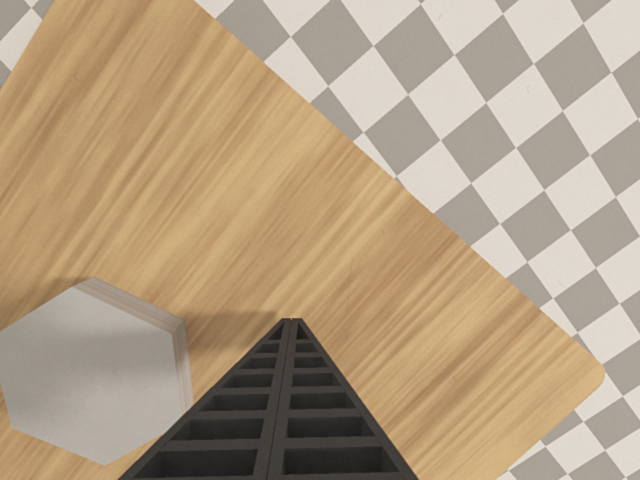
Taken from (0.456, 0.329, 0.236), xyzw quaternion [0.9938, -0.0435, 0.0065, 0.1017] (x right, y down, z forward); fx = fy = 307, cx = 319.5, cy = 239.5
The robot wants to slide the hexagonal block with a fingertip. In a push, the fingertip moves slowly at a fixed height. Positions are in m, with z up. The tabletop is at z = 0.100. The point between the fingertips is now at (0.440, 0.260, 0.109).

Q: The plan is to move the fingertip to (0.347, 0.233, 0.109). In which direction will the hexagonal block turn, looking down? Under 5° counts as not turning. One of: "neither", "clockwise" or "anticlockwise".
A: clockwise

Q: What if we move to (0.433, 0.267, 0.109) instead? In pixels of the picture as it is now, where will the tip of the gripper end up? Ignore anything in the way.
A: (273, 322)

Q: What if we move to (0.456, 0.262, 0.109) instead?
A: (327, 328)

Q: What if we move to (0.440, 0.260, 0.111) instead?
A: (291, 338)

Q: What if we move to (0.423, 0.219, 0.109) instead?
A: (264, 417)

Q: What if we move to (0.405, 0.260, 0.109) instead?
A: (215, 343)

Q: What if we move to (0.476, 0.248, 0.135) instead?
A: (386, 390)
